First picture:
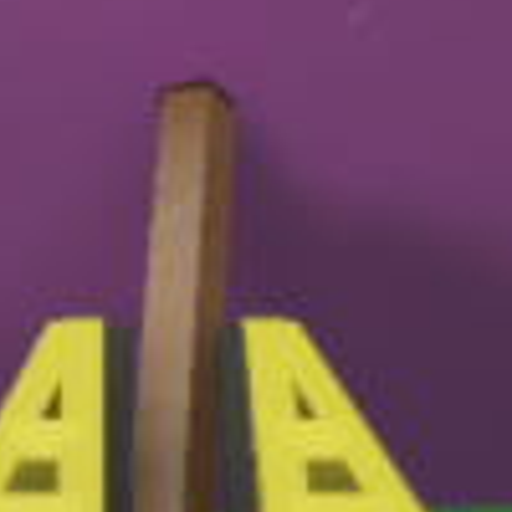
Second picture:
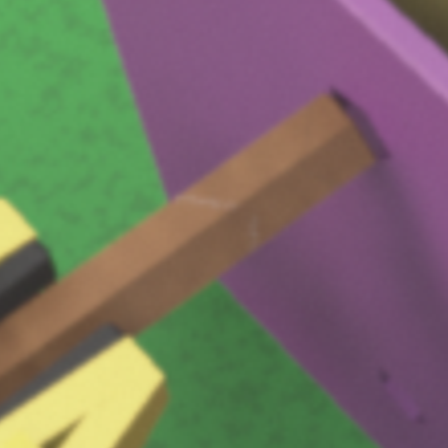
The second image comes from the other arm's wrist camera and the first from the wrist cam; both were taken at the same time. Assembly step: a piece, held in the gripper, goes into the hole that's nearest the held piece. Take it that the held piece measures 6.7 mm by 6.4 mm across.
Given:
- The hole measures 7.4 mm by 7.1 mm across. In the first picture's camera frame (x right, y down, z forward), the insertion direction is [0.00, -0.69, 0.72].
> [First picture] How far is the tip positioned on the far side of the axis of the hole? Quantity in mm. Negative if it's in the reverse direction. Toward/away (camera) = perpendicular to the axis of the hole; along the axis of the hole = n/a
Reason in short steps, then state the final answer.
The first picture: tip at (195, 105), hole at (195, 105)
The second picture: tip at (352, 126), hole at (359, 126)
Let g be the gap along the axis, d the offset away from the first picture's camera, and s the offset to the right in the first picture
s ≈ 0.0 mm
In the first picture it looks 0.1 mm out along the axis: 0.74 g + 0.67 d = 0.1
In the second picture it looks 0.5 mm out along the axis: 0.96 g + 0.25 d - 0.13 s = 0.5
Solving: g = 0.7 mm, d = -0.6 mm
=> -0.6
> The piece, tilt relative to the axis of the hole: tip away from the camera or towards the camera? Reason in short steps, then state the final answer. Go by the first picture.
Tip at (195, 105)
30 mm back along its center line: (172, 424)
If it were straight, that would be at (214, 402)
The difference has a component of 25.4 px away from the camera
At about 6.91 px/mm, that's 25.4 / 6.91 = 3.7 mm
Its tail end leans asin(3.7 / 30) = 7° that way, so its tip points towards the camera
=> Towards
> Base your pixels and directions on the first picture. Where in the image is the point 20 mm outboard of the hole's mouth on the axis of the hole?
(207, 289)
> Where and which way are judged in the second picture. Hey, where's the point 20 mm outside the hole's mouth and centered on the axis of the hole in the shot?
(155, 286)
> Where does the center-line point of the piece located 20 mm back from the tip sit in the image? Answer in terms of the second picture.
(137, 281)
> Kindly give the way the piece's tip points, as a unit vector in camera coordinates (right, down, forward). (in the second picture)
[0.79, -0.58, 0.20]
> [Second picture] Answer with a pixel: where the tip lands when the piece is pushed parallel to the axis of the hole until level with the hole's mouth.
(358, 121)
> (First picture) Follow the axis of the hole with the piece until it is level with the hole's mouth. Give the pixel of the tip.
(195, 100)
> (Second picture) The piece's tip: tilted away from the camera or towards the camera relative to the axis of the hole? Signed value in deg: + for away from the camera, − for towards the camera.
-9
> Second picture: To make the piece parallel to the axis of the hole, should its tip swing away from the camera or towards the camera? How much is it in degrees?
9° away
